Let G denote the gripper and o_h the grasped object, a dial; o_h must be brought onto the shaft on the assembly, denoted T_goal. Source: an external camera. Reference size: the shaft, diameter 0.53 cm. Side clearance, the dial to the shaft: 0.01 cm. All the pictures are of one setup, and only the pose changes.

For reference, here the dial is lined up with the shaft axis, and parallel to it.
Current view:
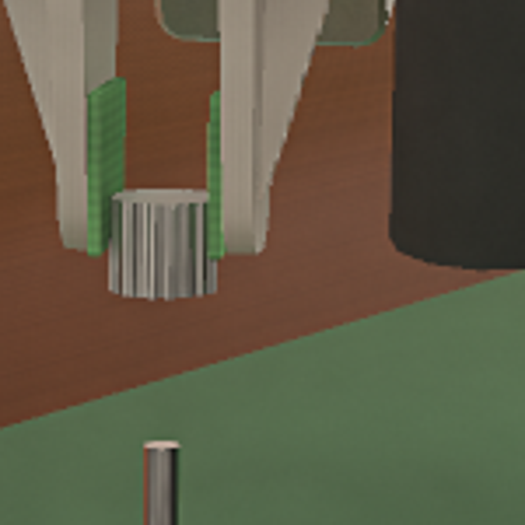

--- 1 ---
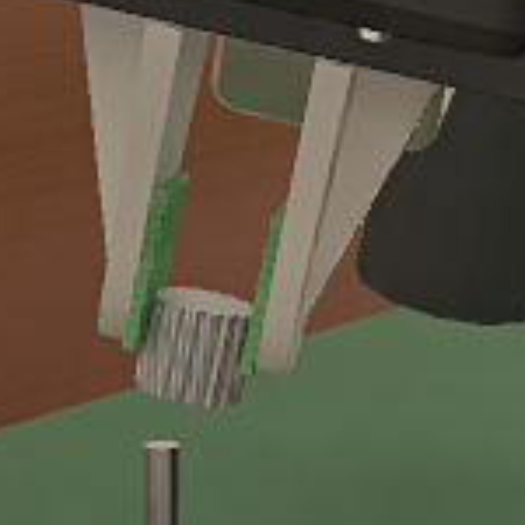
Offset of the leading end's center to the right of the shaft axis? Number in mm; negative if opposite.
+3.6

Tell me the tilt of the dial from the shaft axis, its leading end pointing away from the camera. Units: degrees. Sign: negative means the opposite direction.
+2

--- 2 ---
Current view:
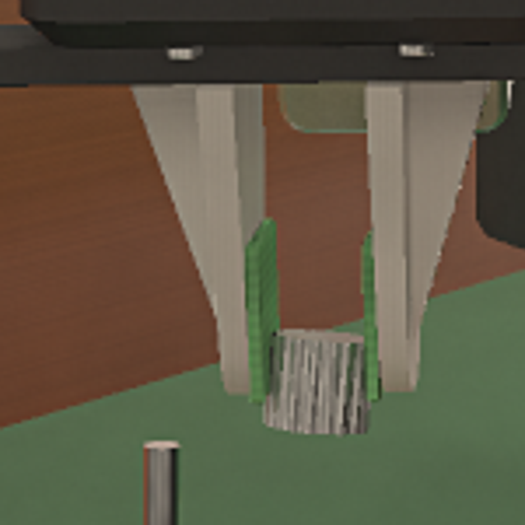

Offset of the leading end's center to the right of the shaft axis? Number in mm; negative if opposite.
+22.8

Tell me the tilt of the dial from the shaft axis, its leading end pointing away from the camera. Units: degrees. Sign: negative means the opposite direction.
-5

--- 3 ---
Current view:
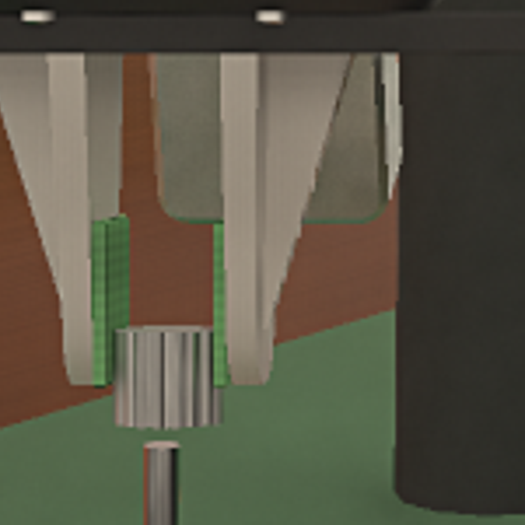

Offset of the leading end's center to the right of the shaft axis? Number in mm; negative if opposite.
+1.0

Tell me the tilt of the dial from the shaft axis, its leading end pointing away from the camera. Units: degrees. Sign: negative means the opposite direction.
-7

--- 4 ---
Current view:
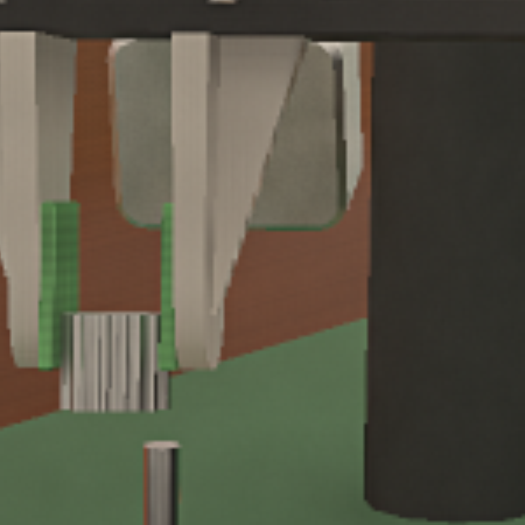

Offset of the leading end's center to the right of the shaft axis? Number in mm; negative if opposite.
-6.8

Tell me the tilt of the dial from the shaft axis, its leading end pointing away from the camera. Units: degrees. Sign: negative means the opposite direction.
-9

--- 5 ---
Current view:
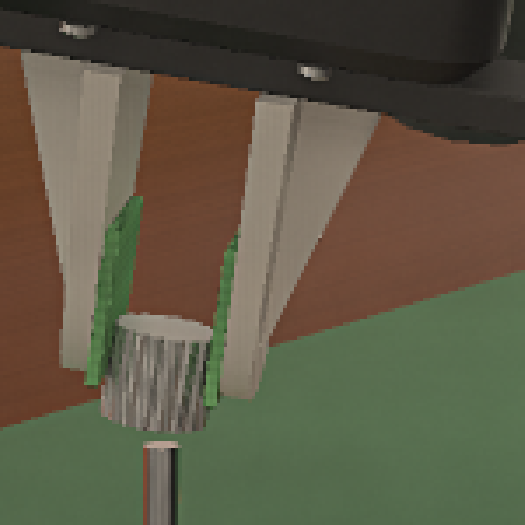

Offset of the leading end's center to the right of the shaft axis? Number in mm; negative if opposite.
-1.3

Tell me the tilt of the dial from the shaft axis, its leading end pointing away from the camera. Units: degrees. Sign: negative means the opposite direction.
+2

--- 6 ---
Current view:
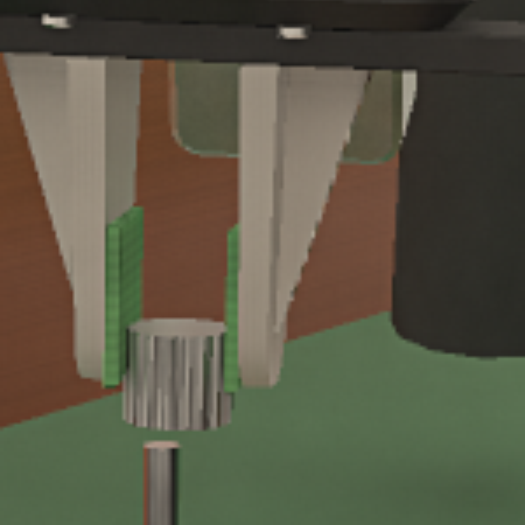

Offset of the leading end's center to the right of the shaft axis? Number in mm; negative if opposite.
+2.3

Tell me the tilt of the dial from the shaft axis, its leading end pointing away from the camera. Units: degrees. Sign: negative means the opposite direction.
0

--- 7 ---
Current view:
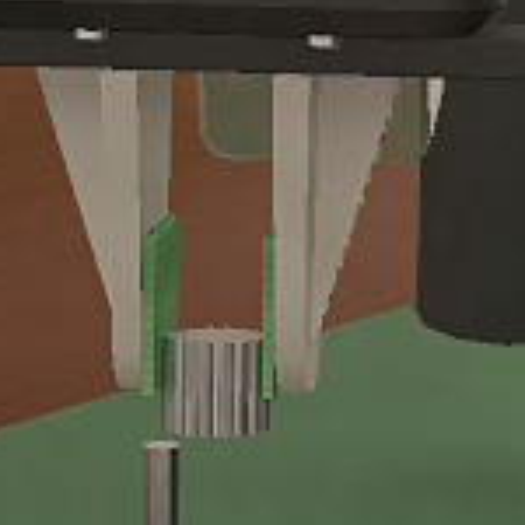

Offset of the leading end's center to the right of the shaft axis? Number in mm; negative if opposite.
+7.9

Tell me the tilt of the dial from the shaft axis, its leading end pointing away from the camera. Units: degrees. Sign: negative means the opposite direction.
-3
